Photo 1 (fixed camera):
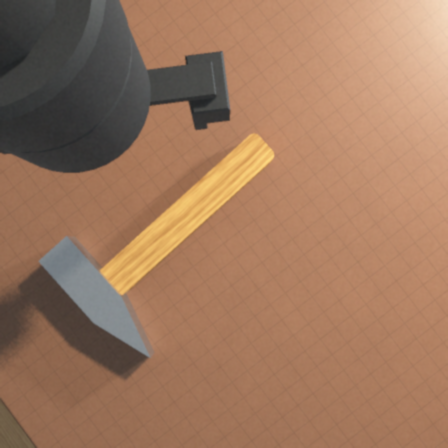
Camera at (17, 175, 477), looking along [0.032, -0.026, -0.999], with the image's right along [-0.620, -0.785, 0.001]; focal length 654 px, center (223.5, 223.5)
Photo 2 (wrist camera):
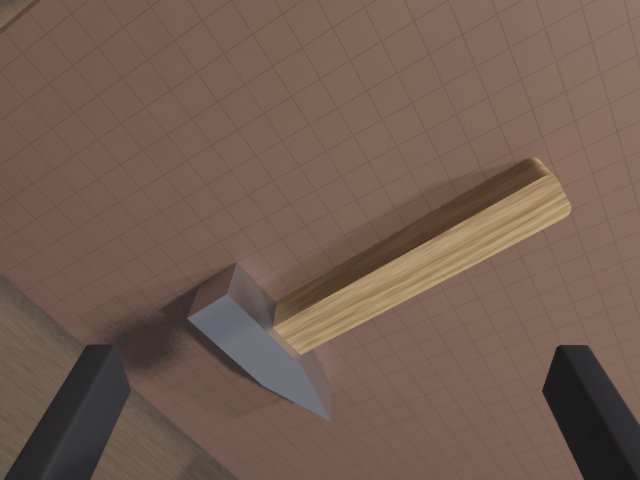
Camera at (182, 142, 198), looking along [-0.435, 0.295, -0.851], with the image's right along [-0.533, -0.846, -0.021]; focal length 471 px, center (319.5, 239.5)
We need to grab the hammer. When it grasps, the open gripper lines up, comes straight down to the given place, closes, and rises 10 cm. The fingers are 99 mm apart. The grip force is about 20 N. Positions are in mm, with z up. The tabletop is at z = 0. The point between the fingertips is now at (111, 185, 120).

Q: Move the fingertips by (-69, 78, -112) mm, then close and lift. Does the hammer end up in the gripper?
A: Yes.
